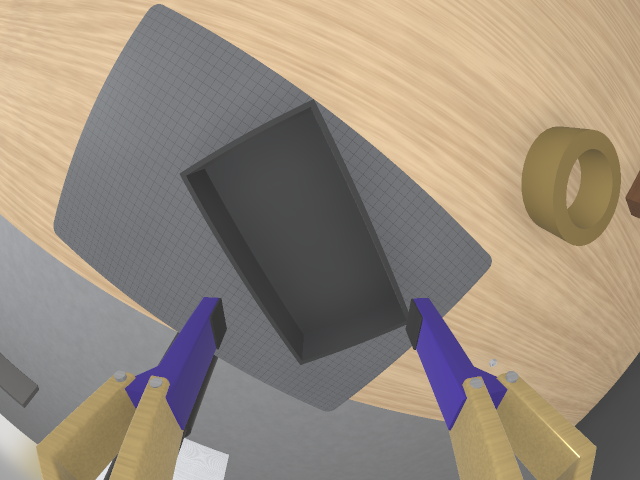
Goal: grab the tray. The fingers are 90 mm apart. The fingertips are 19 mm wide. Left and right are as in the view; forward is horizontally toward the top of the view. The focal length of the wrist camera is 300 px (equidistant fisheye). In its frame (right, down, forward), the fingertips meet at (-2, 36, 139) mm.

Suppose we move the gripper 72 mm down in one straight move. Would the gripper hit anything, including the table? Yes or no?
No

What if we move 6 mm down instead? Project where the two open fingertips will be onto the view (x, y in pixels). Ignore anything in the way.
(227, 307) and (404, 307)

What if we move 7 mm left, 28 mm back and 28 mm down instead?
(232, 325) and (379, 326)

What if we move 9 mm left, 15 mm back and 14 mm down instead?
(219, 320) and (381, 322)
